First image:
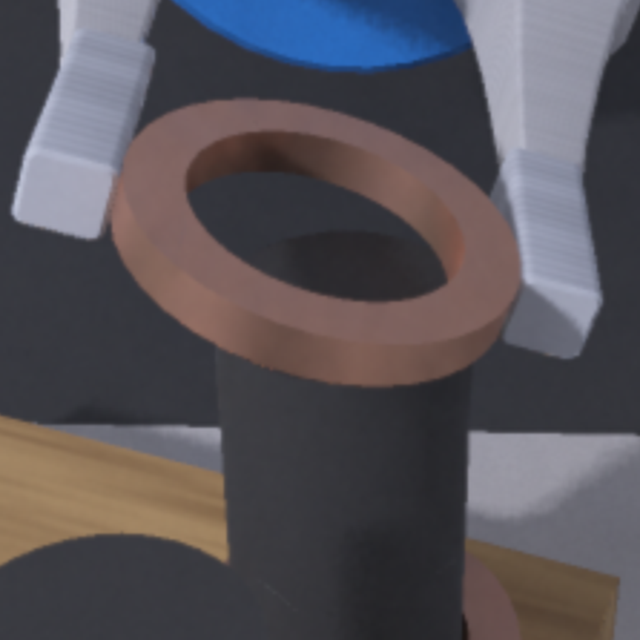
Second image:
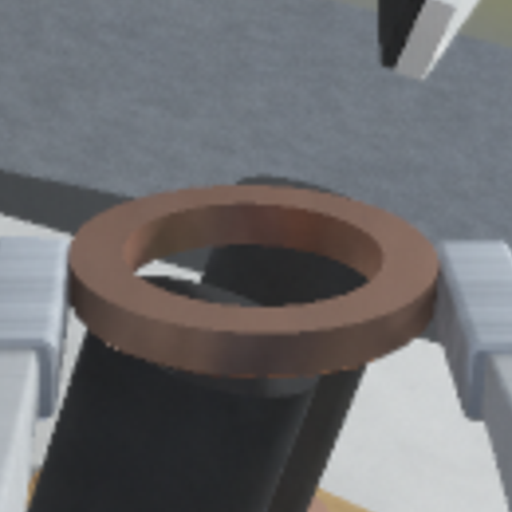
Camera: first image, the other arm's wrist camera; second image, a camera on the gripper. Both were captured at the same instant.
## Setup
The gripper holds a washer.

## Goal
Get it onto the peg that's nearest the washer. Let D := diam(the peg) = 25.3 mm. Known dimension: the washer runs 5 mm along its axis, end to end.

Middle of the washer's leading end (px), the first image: (313, 253)
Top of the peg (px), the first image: (344, 301)
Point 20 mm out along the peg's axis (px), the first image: (342, 122)
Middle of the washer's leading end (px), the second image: (252, 295)
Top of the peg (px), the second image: (209, 333)
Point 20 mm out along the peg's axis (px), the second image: (269, 164)
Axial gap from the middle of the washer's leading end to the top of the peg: 5.6 mm
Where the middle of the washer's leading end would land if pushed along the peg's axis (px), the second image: (235, 340)
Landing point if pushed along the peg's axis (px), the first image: (314, 301)
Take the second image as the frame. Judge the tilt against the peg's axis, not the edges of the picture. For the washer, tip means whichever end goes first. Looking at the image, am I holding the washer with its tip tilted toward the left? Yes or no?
No
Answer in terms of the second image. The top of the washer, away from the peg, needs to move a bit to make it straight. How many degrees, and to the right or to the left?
16.4° to the right
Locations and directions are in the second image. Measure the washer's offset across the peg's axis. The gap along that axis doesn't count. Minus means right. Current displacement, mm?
-2.9 mm
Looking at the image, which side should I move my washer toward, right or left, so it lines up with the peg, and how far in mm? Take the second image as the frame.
Left, 2.9 mm
